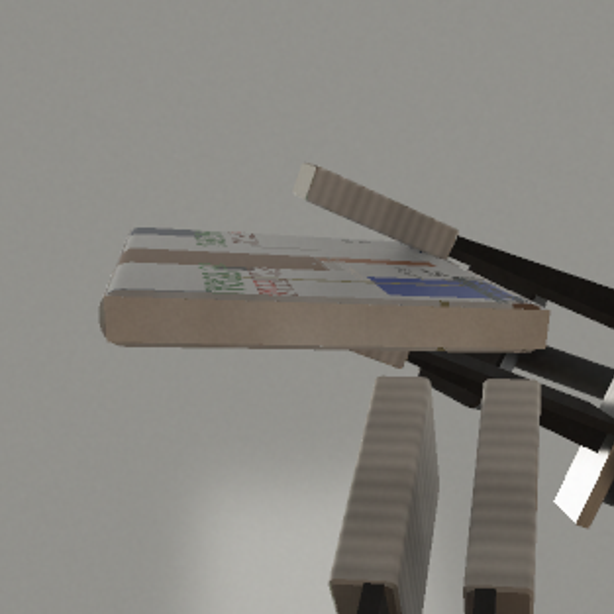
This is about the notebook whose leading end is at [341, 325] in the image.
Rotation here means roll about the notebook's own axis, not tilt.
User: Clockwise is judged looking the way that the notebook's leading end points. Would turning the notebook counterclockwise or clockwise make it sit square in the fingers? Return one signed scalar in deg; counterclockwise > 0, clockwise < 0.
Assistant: 19
